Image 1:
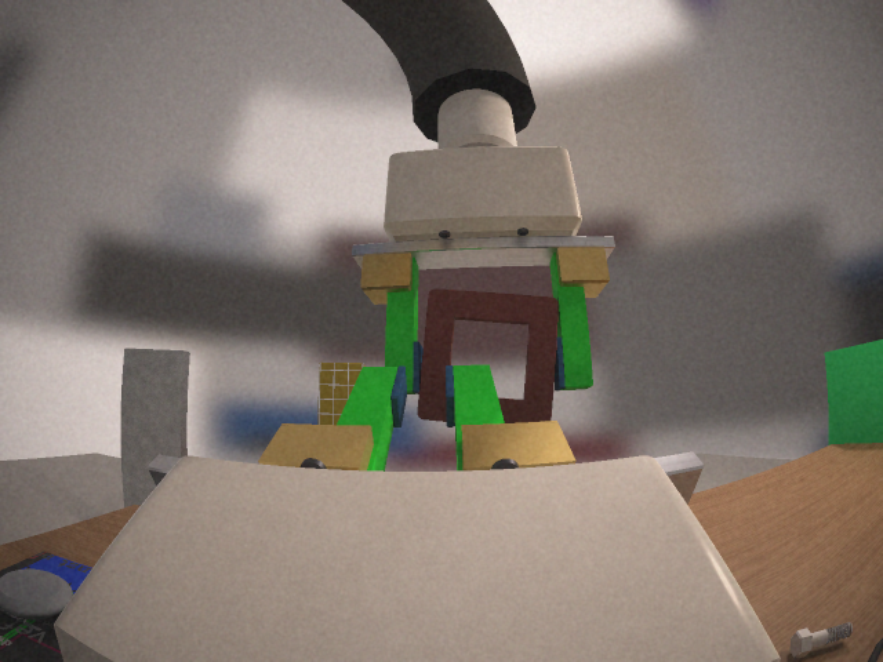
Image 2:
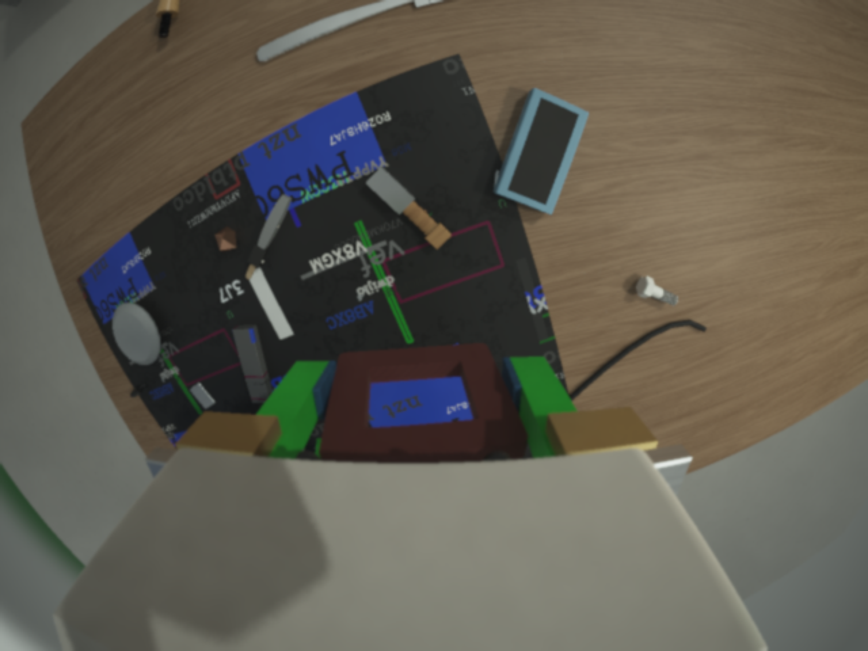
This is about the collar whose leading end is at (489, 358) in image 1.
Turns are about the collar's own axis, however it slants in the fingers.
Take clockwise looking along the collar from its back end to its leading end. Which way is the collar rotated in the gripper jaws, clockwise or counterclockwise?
counterclockwise
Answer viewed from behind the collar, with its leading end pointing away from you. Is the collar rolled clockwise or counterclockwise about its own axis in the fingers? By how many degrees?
counterclockwise, 6.0°
